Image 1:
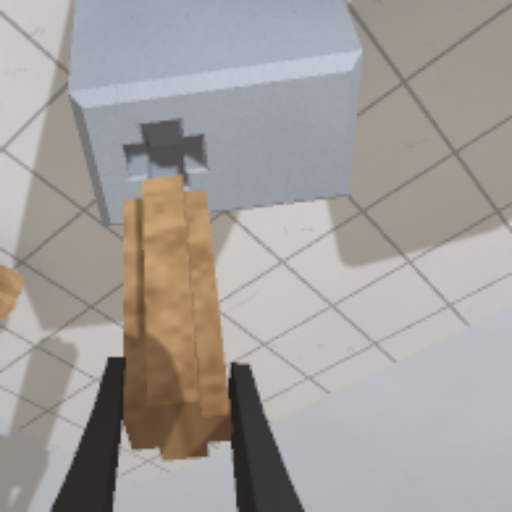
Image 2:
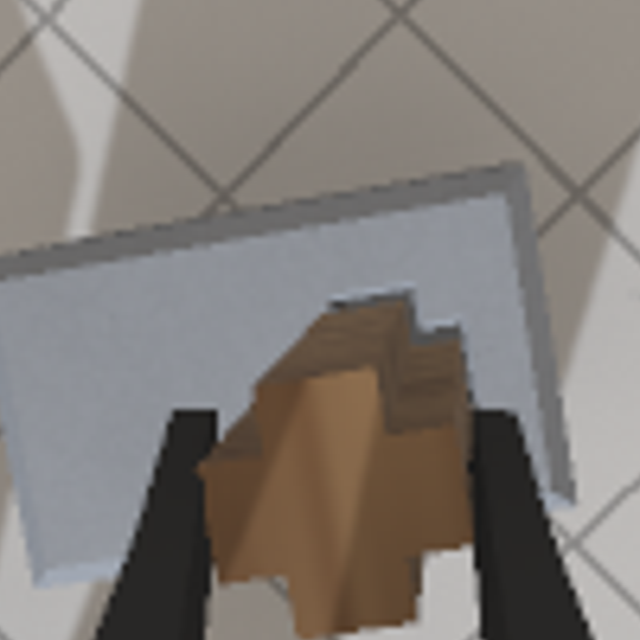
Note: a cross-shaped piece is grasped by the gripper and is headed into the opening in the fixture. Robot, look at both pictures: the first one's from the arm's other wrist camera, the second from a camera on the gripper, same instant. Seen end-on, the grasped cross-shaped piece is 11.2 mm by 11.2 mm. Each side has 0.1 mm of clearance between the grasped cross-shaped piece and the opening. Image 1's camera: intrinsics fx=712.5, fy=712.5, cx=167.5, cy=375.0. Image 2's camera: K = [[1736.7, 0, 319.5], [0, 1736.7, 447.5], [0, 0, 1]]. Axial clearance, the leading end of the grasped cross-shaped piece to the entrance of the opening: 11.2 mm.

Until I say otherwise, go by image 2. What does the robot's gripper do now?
It's lined up and straight, so slide it straight in.

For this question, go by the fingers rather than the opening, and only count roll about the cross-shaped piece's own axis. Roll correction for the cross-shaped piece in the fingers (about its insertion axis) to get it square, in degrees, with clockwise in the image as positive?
10°

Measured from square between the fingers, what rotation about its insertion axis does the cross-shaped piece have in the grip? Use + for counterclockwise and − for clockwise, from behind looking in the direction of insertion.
10°
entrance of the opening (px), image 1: x=164, y=158
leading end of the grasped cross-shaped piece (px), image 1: x=167, y=210
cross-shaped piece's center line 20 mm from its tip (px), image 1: x=173, y=319
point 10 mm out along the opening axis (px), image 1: x=167, y=203
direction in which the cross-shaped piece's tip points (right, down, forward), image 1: [-0.04, -0.80, 0.60]
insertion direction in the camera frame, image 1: [-0.04, -0.80, 0.60]
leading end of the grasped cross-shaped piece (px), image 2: x=377, y=395
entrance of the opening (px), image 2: x=385, y=376
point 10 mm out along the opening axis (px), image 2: x=378, y=396
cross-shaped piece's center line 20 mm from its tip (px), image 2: x=358, y=446
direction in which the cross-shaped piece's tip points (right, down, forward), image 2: [0.08, -0.16, 0.98]
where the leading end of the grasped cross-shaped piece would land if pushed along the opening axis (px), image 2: x=385, y=373
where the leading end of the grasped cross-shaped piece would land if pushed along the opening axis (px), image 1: x=164, y=159
